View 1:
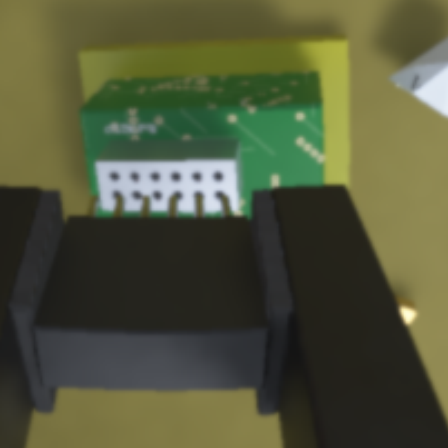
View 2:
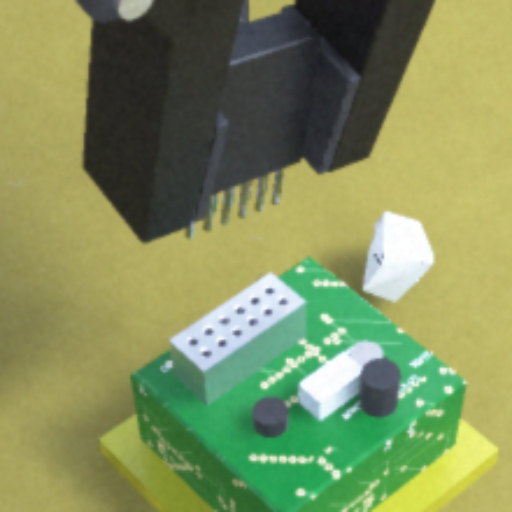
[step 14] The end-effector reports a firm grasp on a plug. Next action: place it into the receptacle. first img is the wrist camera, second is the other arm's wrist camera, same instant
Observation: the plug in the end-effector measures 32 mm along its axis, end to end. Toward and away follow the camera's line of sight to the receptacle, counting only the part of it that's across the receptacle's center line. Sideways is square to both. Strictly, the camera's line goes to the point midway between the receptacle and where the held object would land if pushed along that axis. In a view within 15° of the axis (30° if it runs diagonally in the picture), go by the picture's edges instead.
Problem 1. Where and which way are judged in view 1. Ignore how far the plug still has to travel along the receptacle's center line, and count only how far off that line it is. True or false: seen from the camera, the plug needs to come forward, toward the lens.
False
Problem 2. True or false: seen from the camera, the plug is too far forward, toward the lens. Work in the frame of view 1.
True
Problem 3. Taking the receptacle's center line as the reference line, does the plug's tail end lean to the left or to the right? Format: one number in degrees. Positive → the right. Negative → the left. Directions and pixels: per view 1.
9
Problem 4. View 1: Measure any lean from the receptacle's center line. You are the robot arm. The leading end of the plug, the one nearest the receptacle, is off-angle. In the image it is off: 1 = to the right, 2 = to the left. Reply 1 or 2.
2
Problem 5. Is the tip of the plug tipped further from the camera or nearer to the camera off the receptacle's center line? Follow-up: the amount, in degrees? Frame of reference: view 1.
further, 4°
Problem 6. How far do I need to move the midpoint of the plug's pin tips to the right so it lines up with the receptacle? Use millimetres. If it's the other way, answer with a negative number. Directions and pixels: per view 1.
-0.5
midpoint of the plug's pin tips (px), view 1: (160, 210)
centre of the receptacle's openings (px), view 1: (166, 186)
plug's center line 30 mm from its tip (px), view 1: (151, 353)
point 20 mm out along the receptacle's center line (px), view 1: (139, 248)
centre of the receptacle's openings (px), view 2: (238, 320)
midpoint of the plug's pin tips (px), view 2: (226, 213)
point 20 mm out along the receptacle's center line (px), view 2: (234, 238)
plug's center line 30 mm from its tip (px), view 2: (245, 49)
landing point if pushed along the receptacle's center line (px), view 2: (231, 292)
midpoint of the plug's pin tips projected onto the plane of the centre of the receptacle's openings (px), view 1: (183, 155)
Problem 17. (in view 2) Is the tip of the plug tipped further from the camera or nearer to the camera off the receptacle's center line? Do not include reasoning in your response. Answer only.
nearer
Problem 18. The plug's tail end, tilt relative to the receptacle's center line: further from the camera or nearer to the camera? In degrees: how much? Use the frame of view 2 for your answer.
further, 6°
